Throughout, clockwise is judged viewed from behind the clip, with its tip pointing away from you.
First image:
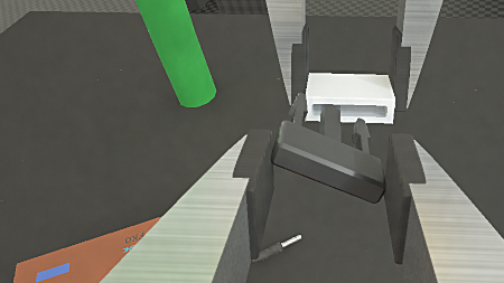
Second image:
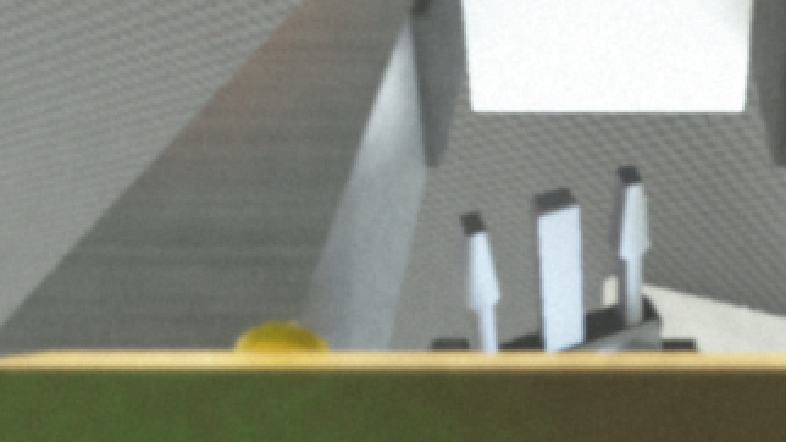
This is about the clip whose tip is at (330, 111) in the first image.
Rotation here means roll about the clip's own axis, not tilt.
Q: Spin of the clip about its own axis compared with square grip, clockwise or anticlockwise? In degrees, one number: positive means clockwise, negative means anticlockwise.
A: 23
